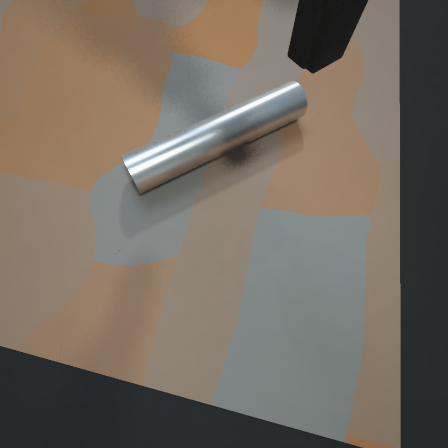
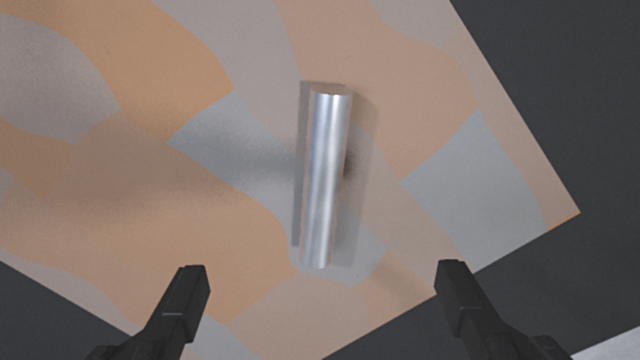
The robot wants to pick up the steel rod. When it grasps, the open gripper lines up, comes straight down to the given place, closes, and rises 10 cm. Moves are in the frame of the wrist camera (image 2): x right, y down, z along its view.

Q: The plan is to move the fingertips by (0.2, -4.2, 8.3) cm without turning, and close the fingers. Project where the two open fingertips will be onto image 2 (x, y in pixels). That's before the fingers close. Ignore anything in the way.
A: (250, 183) and (398, 179)

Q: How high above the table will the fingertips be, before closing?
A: 1.0 cm

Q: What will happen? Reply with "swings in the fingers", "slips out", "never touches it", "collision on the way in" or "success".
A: success

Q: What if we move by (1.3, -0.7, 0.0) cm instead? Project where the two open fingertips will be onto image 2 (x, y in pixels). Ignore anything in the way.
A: (238, 261) and (465, 256)
